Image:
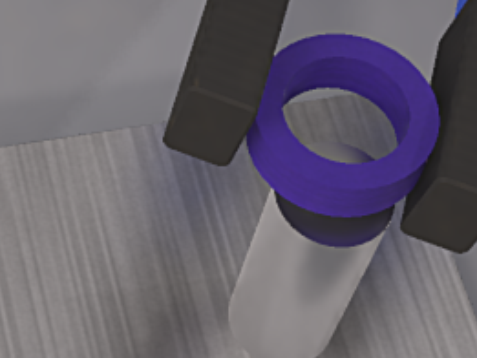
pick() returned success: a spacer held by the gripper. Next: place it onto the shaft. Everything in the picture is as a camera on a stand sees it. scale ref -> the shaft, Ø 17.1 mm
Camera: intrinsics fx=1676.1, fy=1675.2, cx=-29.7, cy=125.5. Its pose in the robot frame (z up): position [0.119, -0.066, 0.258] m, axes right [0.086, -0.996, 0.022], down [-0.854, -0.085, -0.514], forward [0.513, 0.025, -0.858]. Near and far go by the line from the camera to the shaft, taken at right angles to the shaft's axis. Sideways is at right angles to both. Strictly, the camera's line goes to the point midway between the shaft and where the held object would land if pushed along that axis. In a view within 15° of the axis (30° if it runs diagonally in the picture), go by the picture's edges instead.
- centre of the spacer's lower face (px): (335,139)
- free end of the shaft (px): (334,193)
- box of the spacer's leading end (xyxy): [245, 65, 425, 217]
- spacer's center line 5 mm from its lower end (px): (341,120)
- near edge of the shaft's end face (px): (314,241)
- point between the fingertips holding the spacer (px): (329,174)
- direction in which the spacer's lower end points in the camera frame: [-0.01, 0.53, 0.85]
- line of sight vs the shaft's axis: 31°
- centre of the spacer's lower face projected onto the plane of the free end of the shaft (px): (330,149)
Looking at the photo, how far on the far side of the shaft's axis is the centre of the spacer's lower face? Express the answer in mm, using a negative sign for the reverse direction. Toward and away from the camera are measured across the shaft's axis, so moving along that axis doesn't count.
+7
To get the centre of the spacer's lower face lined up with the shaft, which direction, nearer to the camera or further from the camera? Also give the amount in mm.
7 mm nearer
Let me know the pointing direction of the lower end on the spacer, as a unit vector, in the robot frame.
[-0.02, -0.02, -1.00]
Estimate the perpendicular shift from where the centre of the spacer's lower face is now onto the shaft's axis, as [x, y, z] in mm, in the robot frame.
[-7.2, -0.3, 0.0]
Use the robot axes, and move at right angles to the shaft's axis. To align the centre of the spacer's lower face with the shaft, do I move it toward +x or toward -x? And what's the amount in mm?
7 mm -x
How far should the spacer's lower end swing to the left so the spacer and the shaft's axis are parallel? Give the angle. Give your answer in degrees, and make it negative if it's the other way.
+1
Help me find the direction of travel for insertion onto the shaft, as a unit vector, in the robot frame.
[0.00, 0.00, -1.00]
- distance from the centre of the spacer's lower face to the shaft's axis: 7 mm
